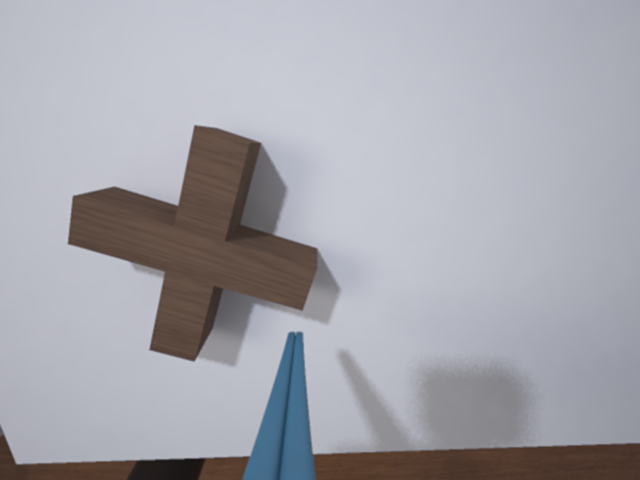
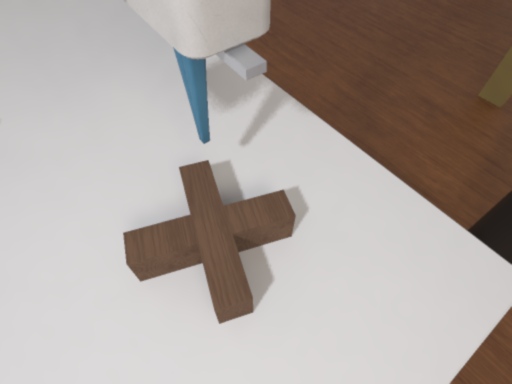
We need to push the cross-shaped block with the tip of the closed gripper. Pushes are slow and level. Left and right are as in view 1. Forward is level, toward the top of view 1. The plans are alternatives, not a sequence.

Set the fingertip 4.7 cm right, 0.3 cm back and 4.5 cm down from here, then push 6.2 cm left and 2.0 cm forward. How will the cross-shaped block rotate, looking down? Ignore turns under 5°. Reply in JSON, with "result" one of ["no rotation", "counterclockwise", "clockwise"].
{"result": "no rotation"}

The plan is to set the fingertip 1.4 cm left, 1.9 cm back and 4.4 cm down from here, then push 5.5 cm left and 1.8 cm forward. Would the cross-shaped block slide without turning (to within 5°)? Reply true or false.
false

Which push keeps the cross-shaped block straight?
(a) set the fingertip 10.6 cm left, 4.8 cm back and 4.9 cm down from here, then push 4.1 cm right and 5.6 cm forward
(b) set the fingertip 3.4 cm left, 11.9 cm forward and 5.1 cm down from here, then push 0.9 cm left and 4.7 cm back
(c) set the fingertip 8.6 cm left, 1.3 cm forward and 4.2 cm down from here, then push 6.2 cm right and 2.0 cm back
(b)
